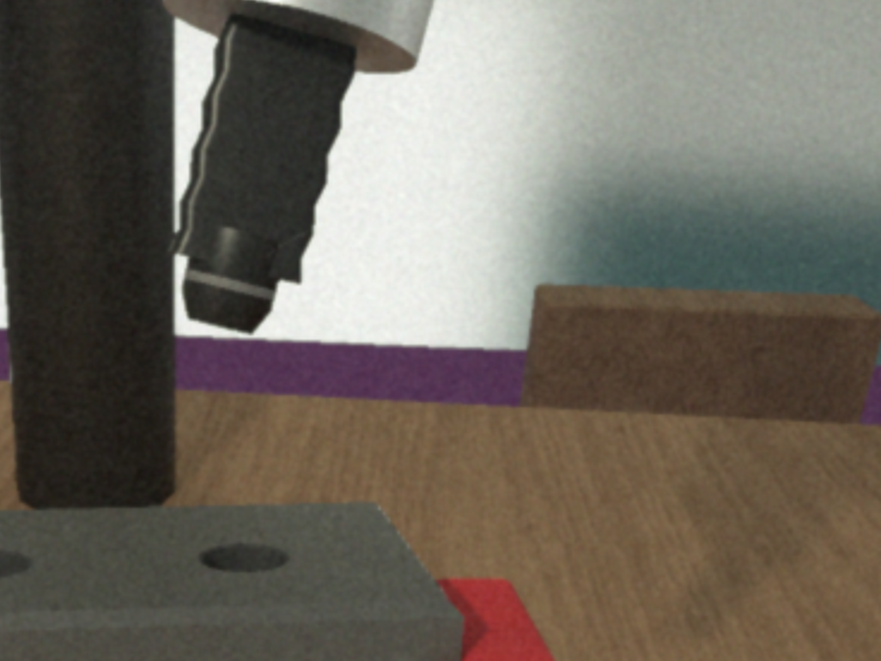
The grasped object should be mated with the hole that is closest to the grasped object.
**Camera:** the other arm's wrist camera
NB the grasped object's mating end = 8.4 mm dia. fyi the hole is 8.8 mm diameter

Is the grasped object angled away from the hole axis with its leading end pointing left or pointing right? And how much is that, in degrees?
Left, 14°
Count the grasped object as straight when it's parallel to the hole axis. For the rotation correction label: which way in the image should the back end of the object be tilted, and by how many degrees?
Left, 14°
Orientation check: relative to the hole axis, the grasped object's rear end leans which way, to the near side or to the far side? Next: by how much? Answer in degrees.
Far side, 7°
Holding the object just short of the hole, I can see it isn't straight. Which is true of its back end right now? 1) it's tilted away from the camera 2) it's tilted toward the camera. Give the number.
1
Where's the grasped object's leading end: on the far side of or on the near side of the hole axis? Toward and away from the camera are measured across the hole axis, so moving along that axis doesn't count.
Near side
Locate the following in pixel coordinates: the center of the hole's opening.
(243, 557)
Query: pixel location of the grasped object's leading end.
(219, 327)
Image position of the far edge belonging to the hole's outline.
(243, 544)
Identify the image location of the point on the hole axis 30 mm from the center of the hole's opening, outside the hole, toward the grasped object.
(247, 252)
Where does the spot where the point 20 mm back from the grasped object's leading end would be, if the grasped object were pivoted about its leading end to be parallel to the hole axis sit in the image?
(220, 84)
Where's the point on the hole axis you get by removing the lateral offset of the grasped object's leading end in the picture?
(246, 315)
